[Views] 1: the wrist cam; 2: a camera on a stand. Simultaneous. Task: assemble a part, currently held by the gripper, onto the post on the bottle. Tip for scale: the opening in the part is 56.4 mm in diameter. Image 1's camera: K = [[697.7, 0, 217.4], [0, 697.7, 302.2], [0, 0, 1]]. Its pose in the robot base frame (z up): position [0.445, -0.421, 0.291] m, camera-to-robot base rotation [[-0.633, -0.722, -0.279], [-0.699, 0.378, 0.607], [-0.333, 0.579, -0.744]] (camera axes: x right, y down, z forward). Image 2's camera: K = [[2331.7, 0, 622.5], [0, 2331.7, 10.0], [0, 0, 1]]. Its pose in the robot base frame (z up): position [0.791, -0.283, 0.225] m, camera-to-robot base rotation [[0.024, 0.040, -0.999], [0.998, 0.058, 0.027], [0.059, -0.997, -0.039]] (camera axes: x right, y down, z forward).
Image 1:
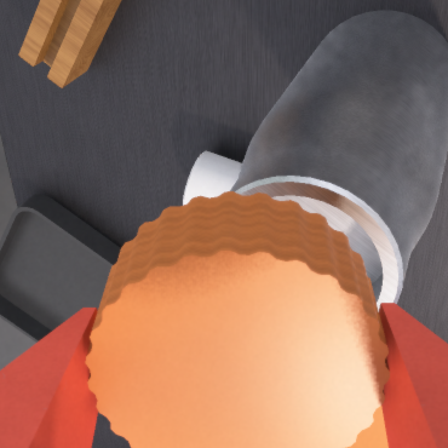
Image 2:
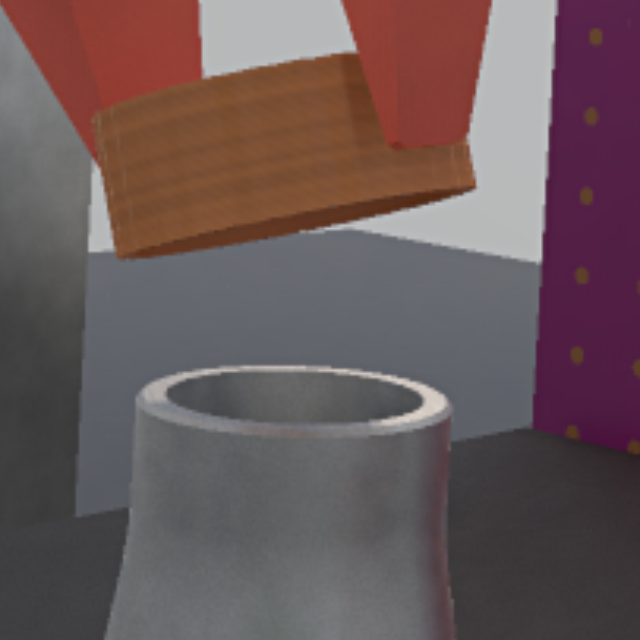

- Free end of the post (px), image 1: (298, 270)
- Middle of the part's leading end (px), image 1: (238, 312)
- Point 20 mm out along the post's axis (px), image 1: (278, 314)
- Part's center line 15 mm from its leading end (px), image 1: (237, 353)
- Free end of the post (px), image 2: (296, 395)
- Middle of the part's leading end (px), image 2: (298, 223)
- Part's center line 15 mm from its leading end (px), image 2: (282, 137)
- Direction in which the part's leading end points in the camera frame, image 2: [0.20, 0.97, -0.12]
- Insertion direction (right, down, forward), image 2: [-0.06, 1.00, 0.04]
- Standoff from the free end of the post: 31.6 mm
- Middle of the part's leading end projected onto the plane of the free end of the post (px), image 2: (288, 408)
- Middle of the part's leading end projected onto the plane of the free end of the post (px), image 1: (275, 242)
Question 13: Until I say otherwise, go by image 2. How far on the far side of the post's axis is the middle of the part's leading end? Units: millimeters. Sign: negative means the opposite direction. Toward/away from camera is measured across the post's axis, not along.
-10.2
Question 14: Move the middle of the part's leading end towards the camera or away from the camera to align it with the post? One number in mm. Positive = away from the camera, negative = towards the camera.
10.2
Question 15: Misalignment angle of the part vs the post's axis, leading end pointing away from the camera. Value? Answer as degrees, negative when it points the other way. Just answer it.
-11
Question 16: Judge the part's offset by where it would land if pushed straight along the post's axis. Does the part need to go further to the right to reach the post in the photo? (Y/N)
Y
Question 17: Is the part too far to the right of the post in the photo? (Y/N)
N
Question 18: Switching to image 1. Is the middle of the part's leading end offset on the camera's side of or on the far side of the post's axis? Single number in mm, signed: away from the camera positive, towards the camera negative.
-5.1
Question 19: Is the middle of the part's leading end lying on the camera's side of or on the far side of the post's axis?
Camera's side
